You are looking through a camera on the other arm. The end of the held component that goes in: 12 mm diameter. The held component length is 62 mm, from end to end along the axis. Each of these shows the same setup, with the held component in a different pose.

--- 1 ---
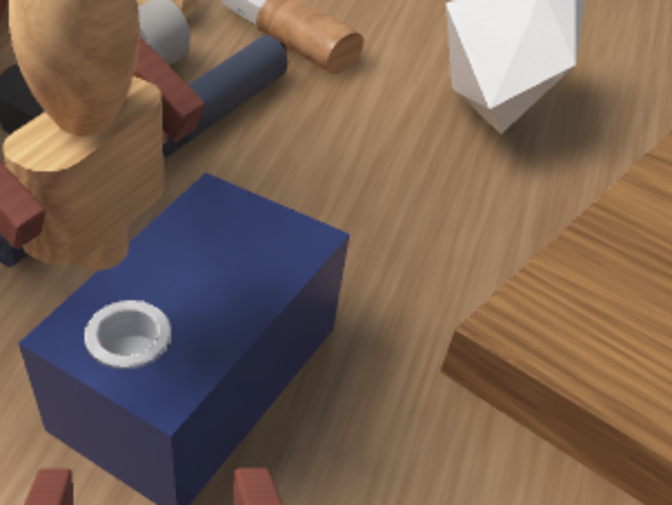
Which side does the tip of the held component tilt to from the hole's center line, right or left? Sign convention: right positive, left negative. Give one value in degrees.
-2

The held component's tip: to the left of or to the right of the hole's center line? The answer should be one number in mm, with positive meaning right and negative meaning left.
-3.5

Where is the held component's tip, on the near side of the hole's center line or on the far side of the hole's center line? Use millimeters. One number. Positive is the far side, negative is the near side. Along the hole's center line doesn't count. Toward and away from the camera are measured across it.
-0.5

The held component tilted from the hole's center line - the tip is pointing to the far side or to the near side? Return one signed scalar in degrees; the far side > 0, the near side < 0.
-2

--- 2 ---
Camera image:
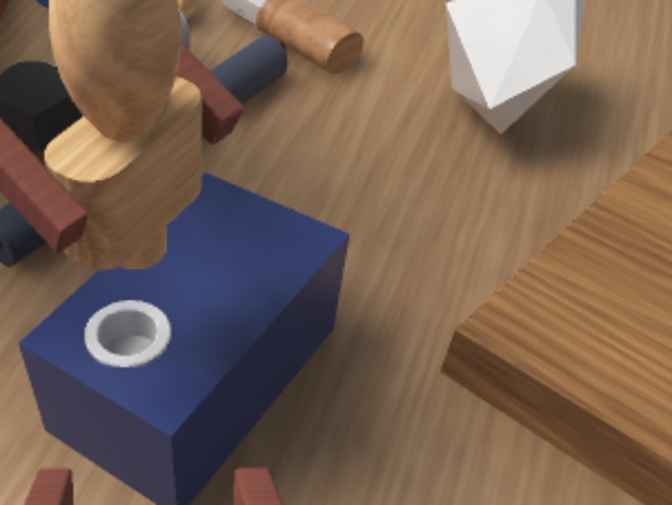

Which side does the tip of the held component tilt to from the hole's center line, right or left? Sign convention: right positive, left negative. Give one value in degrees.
0

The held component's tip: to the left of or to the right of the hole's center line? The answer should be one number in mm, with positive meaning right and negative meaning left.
+4.1

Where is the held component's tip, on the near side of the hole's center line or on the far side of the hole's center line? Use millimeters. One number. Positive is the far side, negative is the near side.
-1.0

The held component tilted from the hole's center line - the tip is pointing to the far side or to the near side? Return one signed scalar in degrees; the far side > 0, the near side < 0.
+1

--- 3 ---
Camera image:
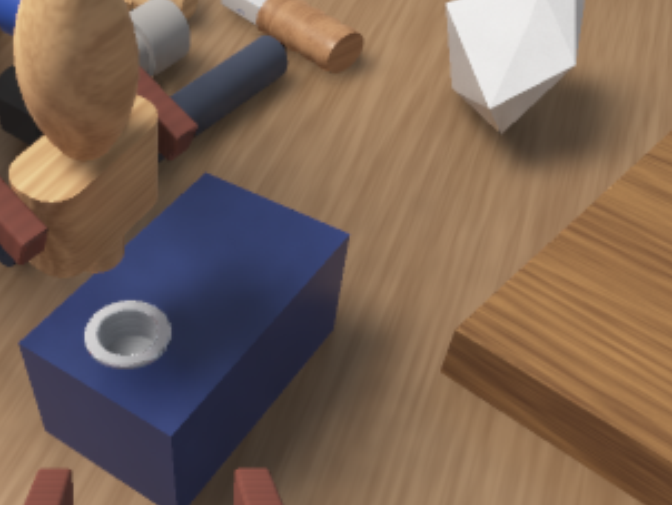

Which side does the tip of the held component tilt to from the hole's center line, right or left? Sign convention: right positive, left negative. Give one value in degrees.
-3

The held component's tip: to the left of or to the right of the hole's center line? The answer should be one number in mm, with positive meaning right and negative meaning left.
-4.1

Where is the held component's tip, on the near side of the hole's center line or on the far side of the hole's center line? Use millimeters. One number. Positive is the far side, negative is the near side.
+6.2

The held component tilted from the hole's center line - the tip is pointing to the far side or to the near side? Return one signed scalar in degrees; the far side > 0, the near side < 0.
+5

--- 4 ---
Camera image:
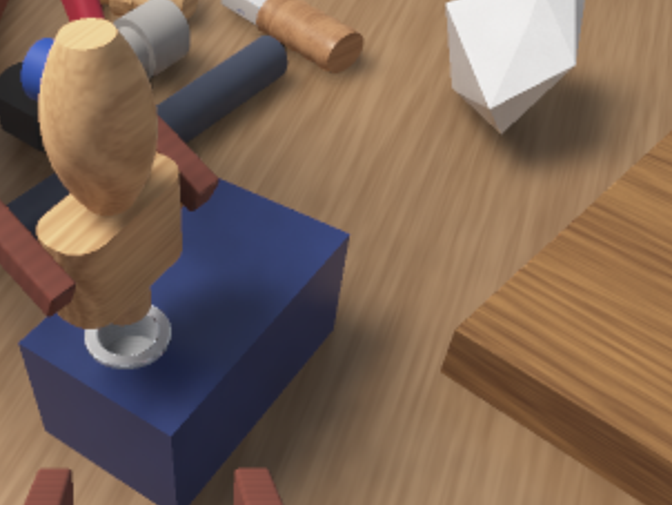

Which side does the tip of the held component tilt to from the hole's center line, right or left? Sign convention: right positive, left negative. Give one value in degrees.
0

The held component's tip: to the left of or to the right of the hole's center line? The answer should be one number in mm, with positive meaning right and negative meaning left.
0.0

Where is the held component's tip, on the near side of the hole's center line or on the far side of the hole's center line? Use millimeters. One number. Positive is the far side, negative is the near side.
0.0

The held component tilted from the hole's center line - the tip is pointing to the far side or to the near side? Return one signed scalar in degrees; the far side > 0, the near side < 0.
0

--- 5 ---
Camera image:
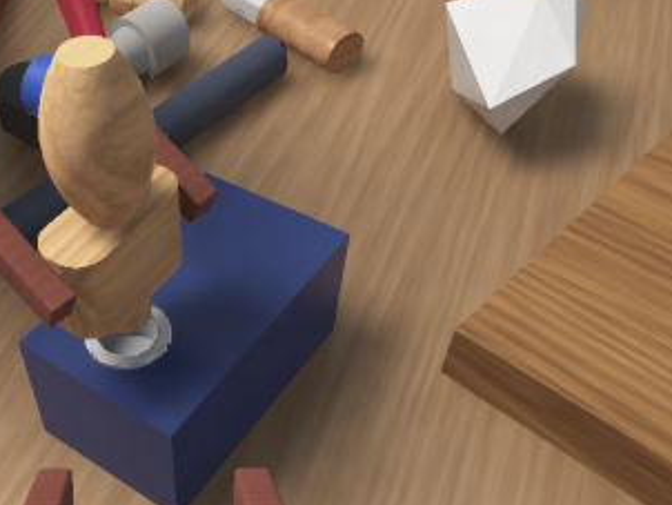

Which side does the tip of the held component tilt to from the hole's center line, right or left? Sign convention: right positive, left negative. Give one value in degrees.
+1

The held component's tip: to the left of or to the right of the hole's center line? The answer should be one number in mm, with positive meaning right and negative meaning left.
-0.1

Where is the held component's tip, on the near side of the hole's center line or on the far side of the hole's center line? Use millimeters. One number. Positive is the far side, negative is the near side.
-0.2

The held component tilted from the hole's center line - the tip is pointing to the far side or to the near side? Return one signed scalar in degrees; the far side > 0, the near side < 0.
0

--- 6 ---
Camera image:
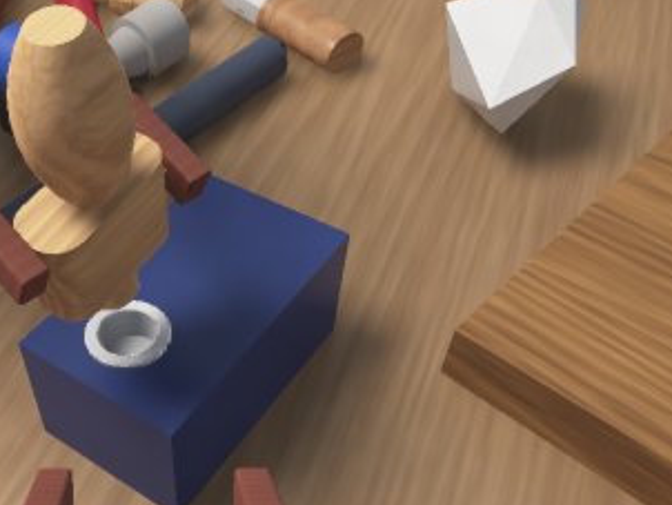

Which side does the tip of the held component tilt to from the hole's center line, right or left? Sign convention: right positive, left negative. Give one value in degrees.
+2

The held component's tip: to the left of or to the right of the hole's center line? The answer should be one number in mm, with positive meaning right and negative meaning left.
-2.3

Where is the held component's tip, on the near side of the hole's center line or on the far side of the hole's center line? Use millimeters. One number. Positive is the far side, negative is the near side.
-0.4

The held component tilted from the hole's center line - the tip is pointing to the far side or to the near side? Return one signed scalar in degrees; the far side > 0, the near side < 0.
+6

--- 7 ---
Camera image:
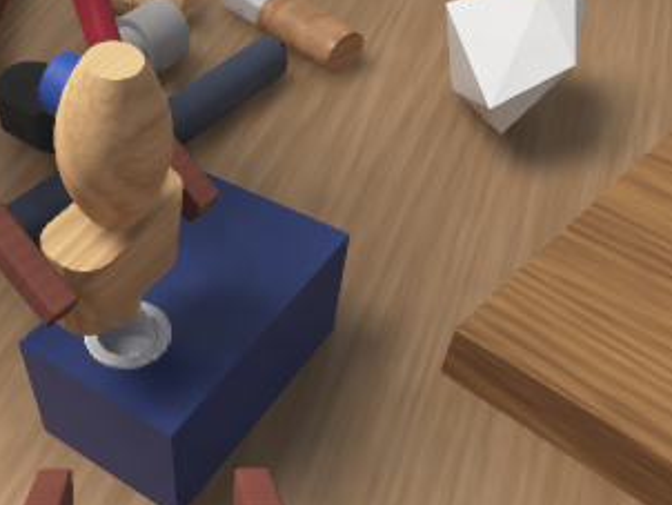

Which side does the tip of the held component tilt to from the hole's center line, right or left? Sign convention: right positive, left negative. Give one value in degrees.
-5

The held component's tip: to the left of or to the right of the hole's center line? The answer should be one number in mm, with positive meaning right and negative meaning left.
-2.2

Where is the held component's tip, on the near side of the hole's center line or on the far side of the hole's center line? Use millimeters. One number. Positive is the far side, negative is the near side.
+1.2

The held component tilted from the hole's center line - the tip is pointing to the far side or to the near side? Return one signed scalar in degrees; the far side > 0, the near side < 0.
+6

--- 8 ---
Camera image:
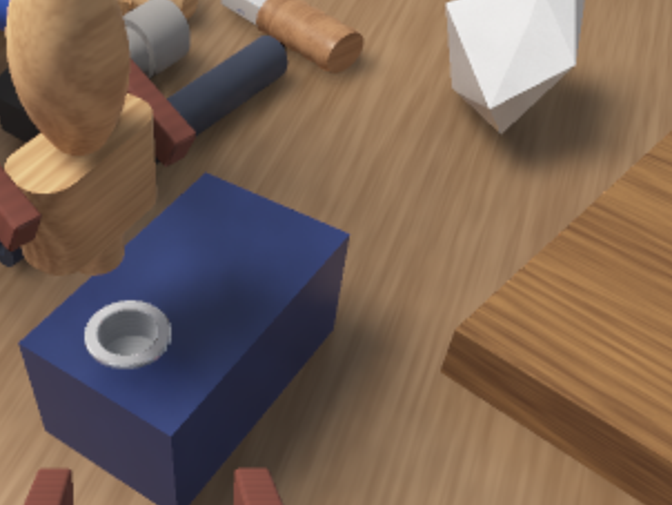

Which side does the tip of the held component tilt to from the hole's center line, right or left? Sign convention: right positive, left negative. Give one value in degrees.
-1

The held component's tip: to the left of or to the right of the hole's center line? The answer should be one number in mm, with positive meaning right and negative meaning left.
-4.3

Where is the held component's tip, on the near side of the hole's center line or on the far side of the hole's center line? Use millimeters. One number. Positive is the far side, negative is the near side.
+5.8

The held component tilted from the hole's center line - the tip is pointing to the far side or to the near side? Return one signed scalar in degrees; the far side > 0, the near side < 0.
+1
